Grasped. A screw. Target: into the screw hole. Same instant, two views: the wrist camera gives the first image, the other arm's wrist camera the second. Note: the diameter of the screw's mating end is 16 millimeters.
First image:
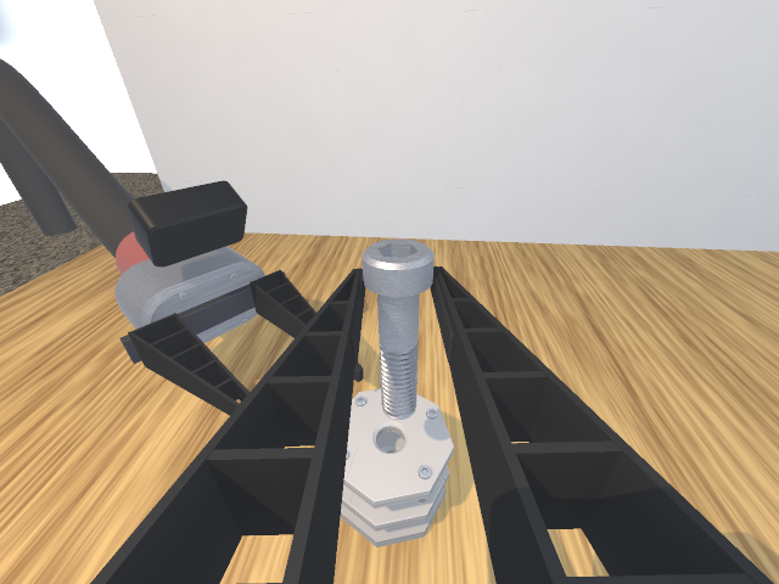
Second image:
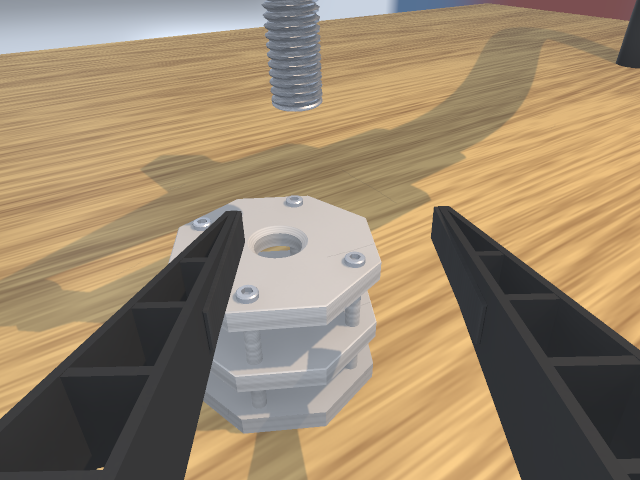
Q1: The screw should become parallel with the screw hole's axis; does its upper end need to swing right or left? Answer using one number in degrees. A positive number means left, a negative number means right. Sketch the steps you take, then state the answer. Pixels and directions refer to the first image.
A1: Tip at (399, 406)
50 mm back along its center line: (398, 315)
If it were straight, that would be at (401, 319)
The difference has a component of 2.8 px left
At about 2.65 px/mm, that's 2.8 / 2.65 = 1.1 mm
Its upper end leans asin(1.1 / 50) = 1° that way, so its tip points right
Final answer: -1
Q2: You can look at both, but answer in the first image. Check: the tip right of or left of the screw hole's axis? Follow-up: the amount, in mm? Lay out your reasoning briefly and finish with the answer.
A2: Tip at (399, 406), screw hole at (390, 436)
Gap along the axis ≈ 42.6 mm
Pushed straight in, it lands at (397, 459)
Its miss has a component of 7.8 px right
Scale that way ≈ 1.84 px/mm
Offset = 7.8 / 1.84 = 4.2 mm
Final answer: 4.2 mm right
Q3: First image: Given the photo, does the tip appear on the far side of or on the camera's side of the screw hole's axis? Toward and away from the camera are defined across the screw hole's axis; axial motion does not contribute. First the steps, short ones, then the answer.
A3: The first image: tip at (399, 406), screw hole at (390, 436)
The second image: tip at (297, 103), screw hole at (277, 240)
Let g be the gap along the axis, d the offset away from the first image's camera, and s the offset to the right in the first image
s ≈ 4.3 mm
In the first image it looks 12.6 mm out along the axis: 0.55 g + 0.84 d - 0.02 s = 12.6
In the second image it looks 41.6 mm out along the axis: 0.84 g - 0.29 d + 0.46 s = 41.6
Solving: g = 42.7 mm, d = -12.9 mm
Final answer: camera's side
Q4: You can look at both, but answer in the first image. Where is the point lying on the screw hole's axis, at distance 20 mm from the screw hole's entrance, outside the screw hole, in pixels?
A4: (390, 413)
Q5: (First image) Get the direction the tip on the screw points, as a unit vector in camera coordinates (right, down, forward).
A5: [0.02, 0.87, 0.49]
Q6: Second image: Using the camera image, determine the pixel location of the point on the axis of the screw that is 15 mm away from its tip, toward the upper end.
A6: (293, 51)
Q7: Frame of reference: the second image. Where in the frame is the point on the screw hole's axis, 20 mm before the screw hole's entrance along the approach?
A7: (274, 186)
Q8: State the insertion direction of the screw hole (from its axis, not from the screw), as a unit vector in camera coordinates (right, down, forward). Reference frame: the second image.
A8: [0.00, 0.84, 0.55]
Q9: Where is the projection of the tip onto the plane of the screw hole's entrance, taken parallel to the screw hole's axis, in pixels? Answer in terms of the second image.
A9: (300, 223)
